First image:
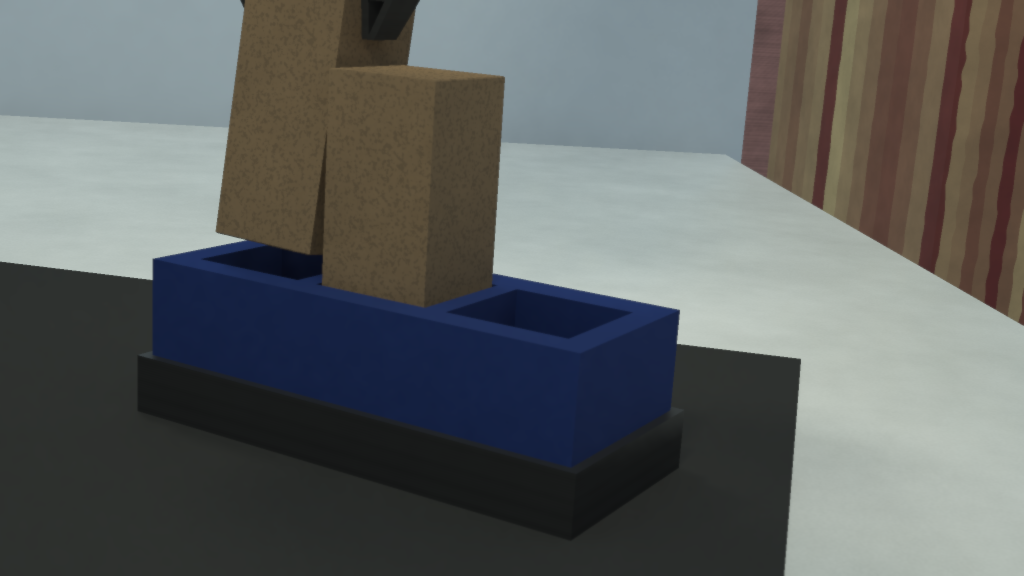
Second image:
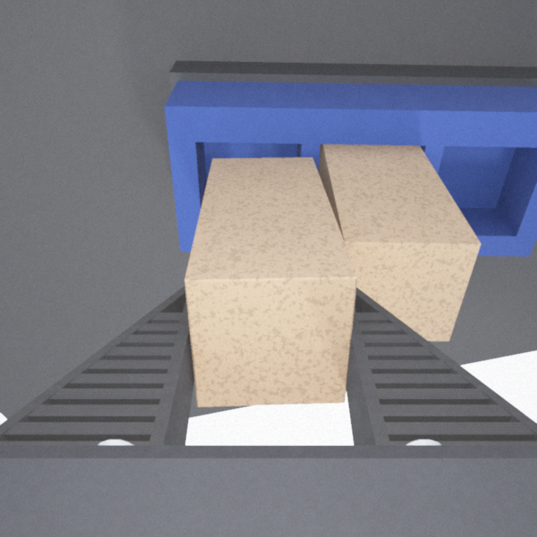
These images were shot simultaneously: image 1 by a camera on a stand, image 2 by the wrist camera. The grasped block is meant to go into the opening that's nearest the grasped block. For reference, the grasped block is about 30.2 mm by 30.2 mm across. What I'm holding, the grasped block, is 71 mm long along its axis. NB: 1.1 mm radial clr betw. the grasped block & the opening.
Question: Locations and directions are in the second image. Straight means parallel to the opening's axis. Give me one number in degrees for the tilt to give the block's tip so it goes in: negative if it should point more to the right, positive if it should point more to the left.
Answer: -2°
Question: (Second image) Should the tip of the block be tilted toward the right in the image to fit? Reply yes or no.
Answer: yes
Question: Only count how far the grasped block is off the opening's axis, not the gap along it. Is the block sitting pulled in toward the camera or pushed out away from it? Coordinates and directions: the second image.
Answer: Pushed out away from the camera, 2 mm.
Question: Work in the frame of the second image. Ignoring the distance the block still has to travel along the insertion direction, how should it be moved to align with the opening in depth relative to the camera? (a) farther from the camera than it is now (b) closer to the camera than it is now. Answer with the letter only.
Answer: b
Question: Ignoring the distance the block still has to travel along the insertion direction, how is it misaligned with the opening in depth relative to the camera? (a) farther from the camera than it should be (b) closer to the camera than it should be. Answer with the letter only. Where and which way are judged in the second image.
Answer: a
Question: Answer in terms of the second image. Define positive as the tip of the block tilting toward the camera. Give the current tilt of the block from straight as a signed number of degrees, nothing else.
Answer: -7
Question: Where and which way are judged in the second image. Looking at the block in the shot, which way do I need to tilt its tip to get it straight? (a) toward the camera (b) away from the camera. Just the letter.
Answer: a
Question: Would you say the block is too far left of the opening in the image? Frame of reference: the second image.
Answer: No
